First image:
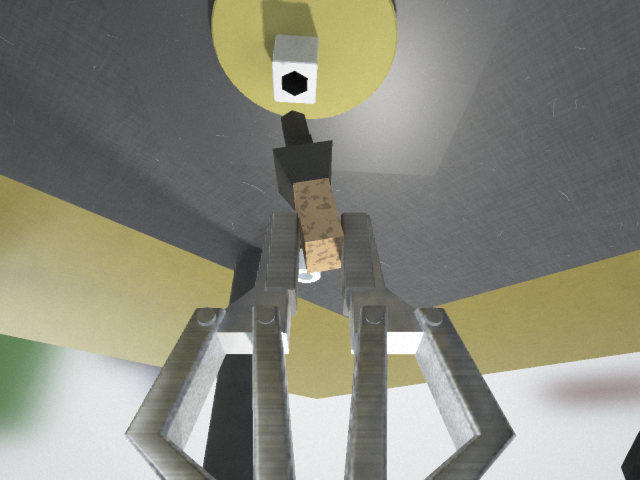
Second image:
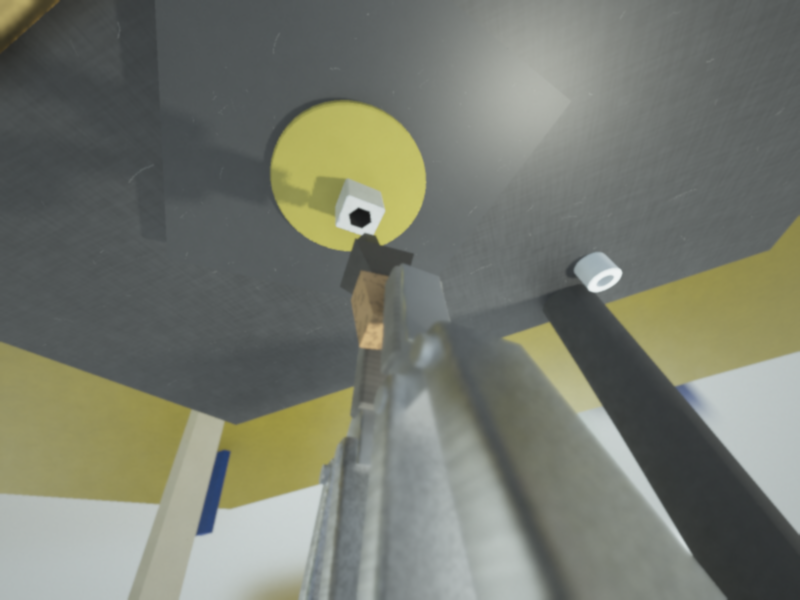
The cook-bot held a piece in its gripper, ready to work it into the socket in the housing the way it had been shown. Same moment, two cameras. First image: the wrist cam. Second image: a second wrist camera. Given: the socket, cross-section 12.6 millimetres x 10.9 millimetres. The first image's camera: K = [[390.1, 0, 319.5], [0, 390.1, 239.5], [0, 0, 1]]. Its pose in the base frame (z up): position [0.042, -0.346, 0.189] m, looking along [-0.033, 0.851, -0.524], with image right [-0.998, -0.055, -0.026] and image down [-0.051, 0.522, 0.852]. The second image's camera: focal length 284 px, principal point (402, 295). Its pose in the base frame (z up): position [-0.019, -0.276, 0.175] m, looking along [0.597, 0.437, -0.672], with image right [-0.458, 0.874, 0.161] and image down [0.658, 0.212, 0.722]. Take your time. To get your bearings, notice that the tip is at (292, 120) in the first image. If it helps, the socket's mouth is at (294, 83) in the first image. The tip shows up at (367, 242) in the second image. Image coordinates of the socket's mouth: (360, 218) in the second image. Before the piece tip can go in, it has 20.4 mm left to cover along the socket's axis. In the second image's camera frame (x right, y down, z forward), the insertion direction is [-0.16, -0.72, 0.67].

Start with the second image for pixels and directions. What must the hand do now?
Tilt the piece's rear end 5 degrees left and 11 degrees to the far side, pivoting on its tip. Roll it 3 degrees clockwise, as seen from its rear end. Move the piece 1.7 mm left. Then push it straight in.
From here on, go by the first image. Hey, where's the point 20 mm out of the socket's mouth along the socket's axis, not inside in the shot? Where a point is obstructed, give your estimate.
(291, 116)
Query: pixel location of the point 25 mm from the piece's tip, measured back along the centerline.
(303, 167)
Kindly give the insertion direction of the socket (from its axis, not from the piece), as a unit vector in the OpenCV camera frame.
[0.03, -0.85, 0.52]
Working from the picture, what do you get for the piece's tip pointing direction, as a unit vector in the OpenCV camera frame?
[-0.19, -0.84, 0.51]
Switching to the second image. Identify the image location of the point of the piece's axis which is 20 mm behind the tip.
(374, 263)
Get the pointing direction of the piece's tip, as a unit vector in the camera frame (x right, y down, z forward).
[-0.25, -0.56, 0.79]
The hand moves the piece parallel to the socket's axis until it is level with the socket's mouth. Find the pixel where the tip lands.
(363, 218)
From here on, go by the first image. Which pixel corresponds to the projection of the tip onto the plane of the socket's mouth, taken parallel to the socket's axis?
(295, 87)
